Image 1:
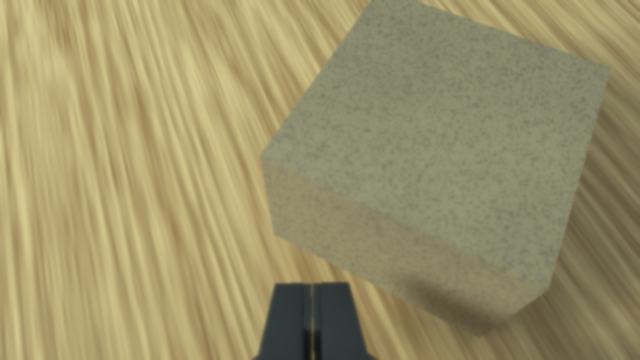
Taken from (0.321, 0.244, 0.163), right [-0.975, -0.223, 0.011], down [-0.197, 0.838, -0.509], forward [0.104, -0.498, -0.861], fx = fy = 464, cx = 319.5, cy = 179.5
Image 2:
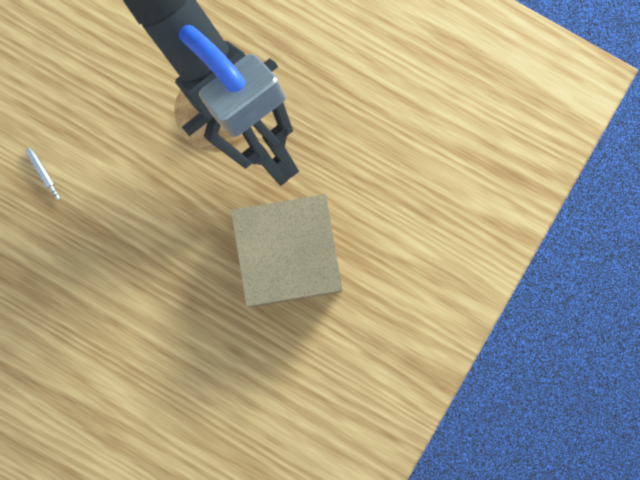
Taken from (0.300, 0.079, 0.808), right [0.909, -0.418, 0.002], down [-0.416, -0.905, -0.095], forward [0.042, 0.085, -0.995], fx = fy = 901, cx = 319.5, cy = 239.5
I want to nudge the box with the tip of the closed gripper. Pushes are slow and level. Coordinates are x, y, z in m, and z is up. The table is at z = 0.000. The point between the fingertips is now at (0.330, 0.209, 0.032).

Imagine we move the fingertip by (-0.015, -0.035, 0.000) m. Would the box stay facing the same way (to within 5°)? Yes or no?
Yes
